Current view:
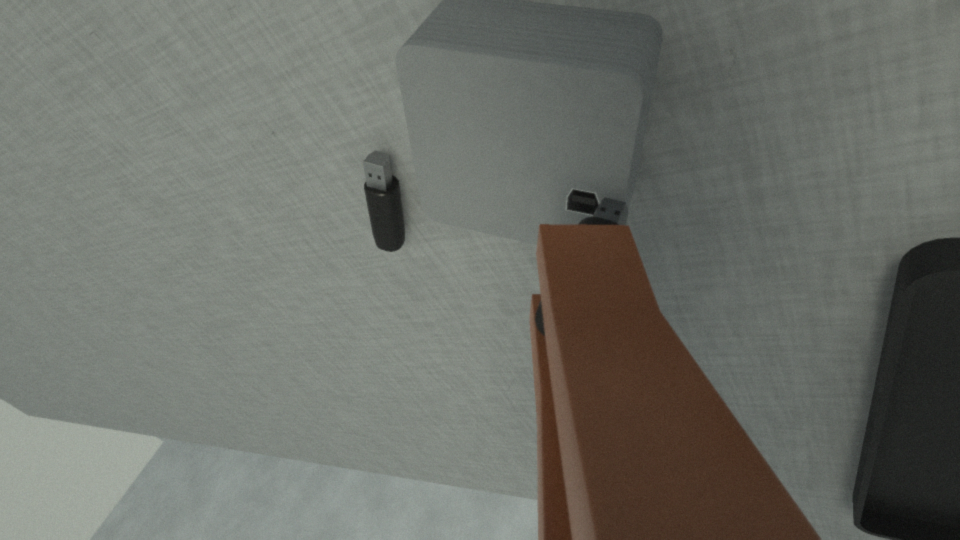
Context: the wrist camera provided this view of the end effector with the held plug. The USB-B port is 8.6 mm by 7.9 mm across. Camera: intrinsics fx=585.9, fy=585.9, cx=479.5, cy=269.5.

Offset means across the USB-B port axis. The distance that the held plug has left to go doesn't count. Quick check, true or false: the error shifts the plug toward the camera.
True
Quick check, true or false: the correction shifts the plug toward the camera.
False
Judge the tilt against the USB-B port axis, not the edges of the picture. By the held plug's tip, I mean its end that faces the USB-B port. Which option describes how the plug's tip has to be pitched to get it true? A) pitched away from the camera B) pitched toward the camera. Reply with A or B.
B
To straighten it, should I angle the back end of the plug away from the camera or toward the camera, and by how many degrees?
Away from the camera, 7.9 degrees
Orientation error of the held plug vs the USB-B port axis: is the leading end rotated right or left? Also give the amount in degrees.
Right, 4.0°
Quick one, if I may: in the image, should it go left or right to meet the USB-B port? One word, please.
left
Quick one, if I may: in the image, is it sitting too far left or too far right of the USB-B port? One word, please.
right
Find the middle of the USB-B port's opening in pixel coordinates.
x=582, y=202
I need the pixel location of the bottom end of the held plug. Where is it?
x=613, y=210
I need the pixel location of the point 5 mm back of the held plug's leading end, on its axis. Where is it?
x=608, y=221
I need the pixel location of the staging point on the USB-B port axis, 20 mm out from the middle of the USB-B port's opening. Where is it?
x=563, y=253
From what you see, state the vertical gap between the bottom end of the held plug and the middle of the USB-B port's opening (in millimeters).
4.3 mm
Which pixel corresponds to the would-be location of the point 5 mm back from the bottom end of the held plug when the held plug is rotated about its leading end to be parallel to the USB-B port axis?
x=608, y=223
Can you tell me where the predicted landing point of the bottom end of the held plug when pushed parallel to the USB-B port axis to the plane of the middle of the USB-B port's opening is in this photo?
x=616, y=199
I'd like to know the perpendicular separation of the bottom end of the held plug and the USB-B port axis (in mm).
9.3 mm
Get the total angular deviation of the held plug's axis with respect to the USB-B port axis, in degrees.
8.9°
